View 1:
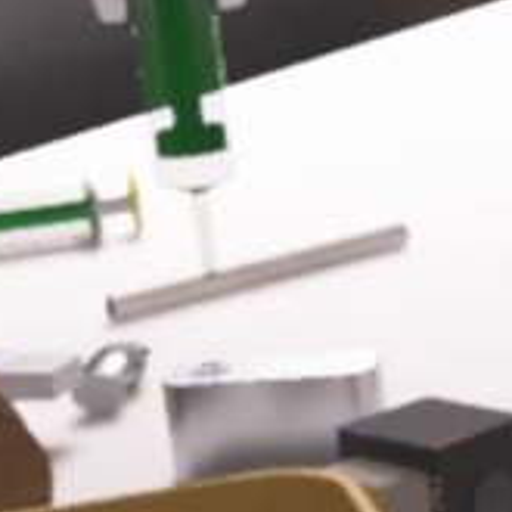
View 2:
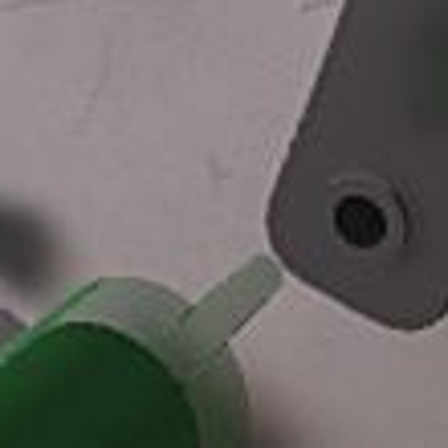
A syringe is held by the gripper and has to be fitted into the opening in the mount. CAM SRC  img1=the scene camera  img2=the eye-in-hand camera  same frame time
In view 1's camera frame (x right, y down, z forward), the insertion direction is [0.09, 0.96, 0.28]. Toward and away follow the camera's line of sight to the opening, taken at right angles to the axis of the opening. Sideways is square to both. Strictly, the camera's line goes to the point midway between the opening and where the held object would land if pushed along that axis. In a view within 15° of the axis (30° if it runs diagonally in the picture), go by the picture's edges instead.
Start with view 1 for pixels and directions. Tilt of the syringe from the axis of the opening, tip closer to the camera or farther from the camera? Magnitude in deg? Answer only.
closer, 1°
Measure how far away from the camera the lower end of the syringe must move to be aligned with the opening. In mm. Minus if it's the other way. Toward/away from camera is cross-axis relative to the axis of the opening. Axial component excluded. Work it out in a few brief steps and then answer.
View 1: tip at (210, 276), opening at (210, 365)
View 2: tip at (265, 273), opening at (359, 221)
Let g be the gap along the axis, d the offset away from view 1's camera, and s the offset to the right in view 1
s ≈ 2.9 mm
In view 1 it looks 21.1 mm out along the axis: 0.97 g + 0.24 d = 21.1
In view 2 it looks -3.0 mm across the axis (right is positive): -0.84 d - 0.54 s = -3.0
Solving: g = 21.3 mm, d = 1.7 mm
Answer: -1.7
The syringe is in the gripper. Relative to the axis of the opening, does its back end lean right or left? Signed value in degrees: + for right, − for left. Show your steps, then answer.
Tip at (210, 276)
50 mm back along its center line: (180, 67)
If it were straight, that would be at (182, 67)
The difference has a component of 2.0 px left
At about 4.31 px/mm, that's 2.0 / 4.31 = 0.5 mm
Its back end leans asin(0.5 / 50) = 1° that way, so its tip points right
Answer: -1
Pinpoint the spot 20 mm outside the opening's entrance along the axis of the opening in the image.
(199, 284)
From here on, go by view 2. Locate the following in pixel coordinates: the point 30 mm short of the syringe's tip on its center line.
(103, 424)
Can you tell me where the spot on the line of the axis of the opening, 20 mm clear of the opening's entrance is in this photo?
(285, 300)
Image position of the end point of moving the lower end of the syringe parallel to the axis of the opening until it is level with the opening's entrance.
(347, 192)
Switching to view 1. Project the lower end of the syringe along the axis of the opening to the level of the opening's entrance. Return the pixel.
(222, 361)
